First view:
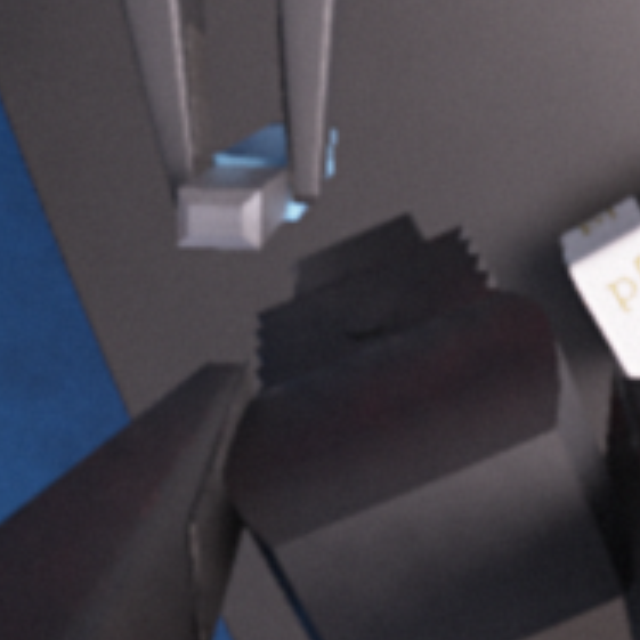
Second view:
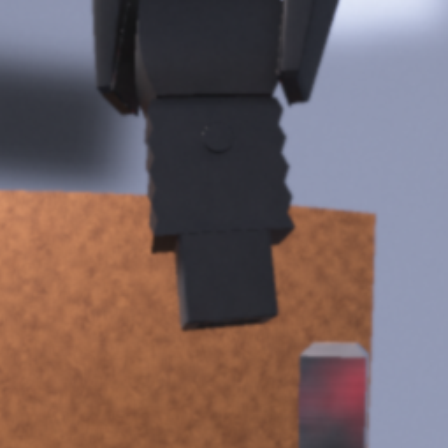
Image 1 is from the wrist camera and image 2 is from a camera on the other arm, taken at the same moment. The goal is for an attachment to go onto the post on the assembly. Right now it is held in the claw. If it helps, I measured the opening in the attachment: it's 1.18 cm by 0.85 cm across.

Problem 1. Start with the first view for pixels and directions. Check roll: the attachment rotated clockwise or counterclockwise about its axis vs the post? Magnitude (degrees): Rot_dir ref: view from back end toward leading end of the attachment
Counterclockwise, 24 degrees

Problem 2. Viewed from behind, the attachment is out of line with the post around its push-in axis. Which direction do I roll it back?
Clockwise

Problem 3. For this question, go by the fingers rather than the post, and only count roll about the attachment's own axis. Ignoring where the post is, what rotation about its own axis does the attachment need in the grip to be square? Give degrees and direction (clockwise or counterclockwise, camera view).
24° clockwise

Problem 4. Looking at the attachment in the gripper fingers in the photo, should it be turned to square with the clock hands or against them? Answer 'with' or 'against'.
with

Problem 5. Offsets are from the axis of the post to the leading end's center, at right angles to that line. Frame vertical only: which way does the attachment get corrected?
Toward the top

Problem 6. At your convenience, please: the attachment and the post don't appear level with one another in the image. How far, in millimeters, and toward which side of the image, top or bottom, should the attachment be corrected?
Toward the top, 7.4 mm

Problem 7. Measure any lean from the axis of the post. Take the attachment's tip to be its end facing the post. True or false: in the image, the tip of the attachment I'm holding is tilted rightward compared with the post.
False

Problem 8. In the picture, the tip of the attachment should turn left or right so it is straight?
right

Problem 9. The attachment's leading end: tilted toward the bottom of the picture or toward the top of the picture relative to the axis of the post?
Up

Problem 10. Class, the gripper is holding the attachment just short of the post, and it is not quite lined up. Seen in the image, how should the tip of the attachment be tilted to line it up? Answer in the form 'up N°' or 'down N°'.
down 6°
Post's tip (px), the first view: (215, 220)
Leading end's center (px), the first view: (371, 281)
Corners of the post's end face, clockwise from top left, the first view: (188, 205), (242, 206), (242, 236), (188, 234)
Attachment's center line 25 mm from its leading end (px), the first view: (390, 350)
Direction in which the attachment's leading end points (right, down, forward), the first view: [-0.12, -0.23, 0.97]
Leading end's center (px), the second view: (228, 323)
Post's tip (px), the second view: (335, 343)
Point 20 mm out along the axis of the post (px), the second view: (337, 224)
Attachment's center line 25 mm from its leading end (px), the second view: (216, 194)
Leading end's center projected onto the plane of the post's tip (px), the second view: (228, 338)
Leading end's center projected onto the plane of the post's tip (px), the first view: (372, 277)

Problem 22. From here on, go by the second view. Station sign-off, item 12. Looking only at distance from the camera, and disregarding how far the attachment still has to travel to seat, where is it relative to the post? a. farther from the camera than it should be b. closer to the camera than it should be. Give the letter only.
a

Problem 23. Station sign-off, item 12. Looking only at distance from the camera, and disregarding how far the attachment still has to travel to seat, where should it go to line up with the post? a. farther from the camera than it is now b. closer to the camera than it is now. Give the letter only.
b

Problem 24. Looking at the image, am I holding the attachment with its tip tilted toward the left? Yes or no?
No

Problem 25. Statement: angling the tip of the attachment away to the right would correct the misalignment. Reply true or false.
false
